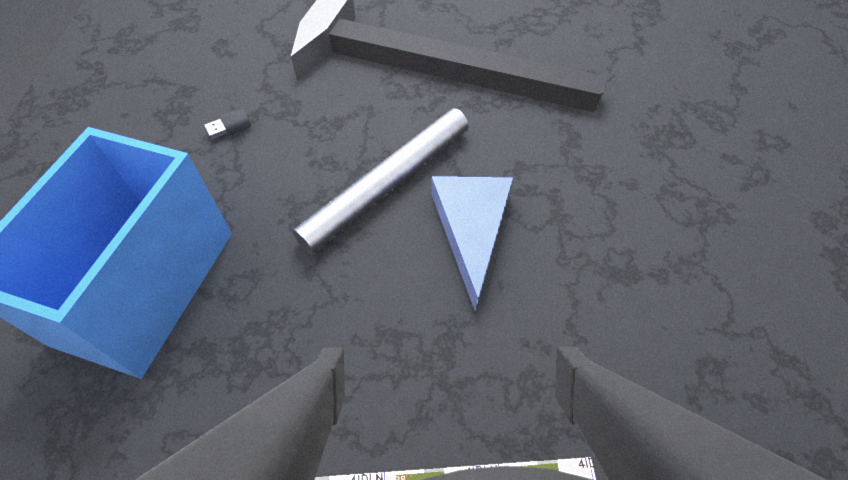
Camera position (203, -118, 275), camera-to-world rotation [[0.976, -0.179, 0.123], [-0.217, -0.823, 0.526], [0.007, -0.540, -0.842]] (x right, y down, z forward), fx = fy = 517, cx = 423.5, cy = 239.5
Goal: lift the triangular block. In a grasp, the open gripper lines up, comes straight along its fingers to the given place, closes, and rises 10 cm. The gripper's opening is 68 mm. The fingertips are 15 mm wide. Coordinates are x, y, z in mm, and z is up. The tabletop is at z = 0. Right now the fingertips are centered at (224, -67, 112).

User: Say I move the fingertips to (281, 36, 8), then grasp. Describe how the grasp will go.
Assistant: It's held firmly, and lifts cleanly.

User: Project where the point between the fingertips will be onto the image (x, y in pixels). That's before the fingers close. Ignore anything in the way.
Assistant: (490, 246)
